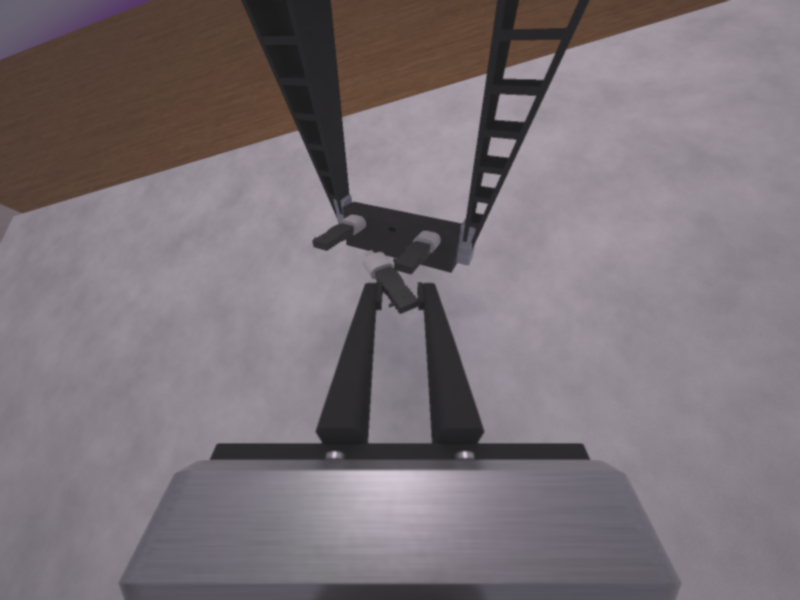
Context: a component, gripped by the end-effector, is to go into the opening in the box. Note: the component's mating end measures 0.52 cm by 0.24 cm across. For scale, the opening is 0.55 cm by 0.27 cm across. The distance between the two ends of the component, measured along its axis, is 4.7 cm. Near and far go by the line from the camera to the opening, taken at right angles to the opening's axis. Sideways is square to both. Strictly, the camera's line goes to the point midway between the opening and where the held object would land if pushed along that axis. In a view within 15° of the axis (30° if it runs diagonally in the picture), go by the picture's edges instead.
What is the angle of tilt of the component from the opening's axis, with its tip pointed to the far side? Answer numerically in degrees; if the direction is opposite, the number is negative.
39.6
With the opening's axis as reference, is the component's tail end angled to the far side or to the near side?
Near side
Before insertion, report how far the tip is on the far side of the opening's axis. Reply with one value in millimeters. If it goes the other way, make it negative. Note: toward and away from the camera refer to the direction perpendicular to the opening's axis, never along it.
2.1
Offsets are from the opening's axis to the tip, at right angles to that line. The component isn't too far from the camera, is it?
Yes, it is.
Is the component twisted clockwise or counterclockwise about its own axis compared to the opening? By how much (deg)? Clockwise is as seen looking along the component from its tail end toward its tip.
Unclear from this view: somewhere between 24.0 degrees clockwise and 11.0 degrees counterclockwise. I'd look again from closer, or from another side.
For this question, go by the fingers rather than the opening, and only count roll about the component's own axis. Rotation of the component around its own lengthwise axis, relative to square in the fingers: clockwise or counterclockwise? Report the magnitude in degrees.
Can't tell exactly from this view: probably between 6.0 degrees clockwise and 28.0 degrees counterclockwise. A closer look or another angle would help.
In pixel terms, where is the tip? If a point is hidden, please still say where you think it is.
(368, 252)
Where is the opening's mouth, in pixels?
(391, 229)
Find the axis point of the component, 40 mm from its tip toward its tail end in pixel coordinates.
(402, 298)
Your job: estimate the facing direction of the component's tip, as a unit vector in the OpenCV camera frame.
[-0.48, -0.65, 0.59]
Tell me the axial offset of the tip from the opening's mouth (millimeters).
29.1 mm
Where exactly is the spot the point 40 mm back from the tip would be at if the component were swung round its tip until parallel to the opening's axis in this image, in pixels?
(324, 289)
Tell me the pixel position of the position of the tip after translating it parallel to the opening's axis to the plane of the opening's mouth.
(391, 233)
